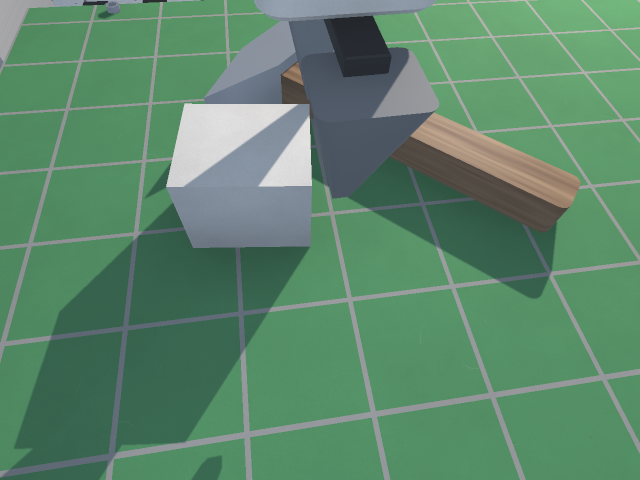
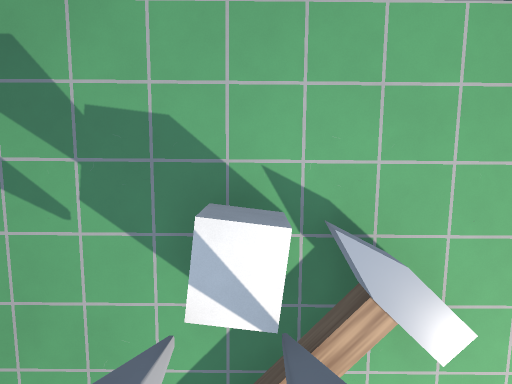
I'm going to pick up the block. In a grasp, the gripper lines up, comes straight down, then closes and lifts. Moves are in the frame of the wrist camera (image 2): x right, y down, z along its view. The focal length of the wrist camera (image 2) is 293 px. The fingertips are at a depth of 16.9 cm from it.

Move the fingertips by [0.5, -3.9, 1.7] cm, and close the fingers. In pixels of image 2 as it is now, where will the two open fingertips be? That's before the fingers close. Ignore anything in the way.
[190, 266] and [287, 264]

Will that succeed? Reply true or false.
true

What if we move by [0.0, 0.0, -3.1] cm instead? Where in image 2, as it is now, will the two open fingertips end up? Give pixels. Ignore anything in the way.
[155, 374] and [287, 371]

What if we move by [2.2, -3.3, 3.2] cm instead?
[218, 268] and [309, 266]

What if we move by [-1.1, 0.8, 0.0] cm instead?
[155, 354] and [263, 352]

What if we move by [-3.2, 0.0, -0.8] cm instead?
[111, 348] and [224, 345]

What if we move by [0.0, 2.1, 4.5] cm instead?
[191, 339] and [276, 337]

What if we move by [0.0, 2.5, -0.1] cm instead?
[173, 383] and [281, 381]
